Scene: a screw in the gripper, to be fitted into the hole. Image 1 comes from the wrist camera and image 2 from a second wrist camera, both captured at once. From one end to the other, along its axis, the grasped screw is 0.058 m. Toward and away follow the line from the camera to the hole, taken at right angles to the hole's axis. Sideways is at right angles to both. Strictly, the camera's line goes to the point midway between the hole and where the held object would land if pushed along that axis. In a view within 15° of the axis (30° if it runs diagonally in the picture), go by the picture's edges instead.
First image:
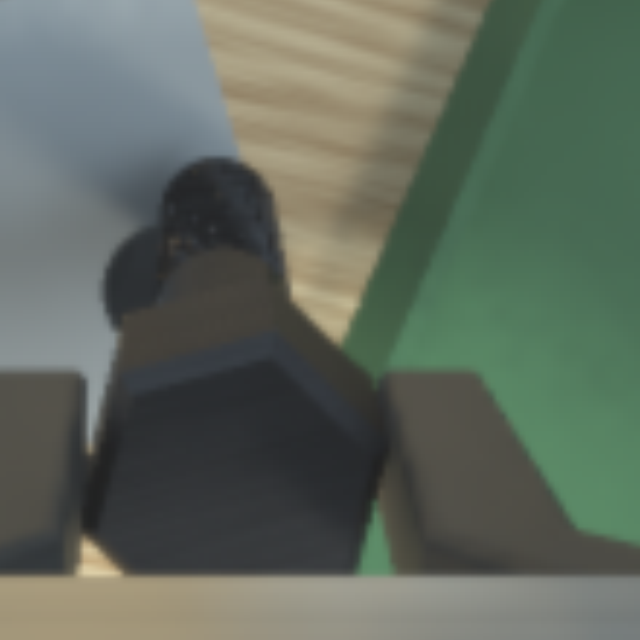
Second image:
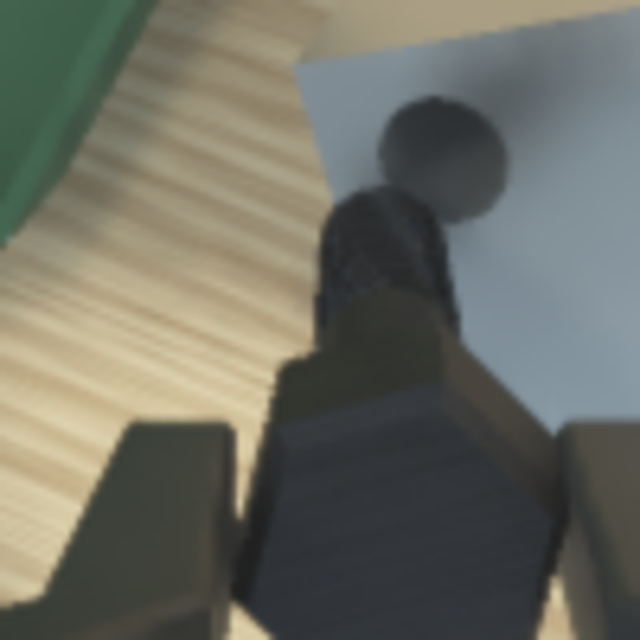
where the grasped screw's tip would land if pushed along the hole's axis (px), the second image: (393, 228)
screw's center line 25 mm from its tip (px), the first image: (223, 306)
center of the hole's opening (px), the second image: (443, 160)
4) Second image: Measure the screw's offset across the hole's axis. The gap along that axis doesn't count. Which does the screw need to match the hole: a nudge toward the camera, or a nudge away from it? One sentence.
It needs a nudge toward the camera.
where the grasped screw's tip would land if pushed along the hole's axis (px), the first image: (206, 208)
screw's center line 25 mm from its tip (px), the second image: (388, 351)
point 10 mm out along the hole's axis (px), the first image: (191, 304)
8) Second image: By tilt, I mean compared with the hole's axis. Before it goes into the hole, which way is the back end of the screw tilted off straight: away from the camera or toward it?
The back end is tilted 19° toward the camera.
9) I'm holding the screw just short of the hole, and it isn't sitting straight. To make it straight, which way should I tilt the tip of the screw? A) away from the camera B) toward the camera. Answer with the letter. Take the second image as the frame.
B
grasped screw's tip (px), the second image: (381, 248)
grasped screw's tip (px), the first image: (217, 212)
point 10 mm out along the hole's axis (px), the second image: (414, 212)
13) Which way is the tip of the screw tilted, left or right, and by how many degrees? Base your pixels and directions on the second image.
Left, 10 degrees
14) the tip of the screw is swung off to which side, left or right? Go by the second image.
left
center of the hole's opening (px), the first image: (161, 288)
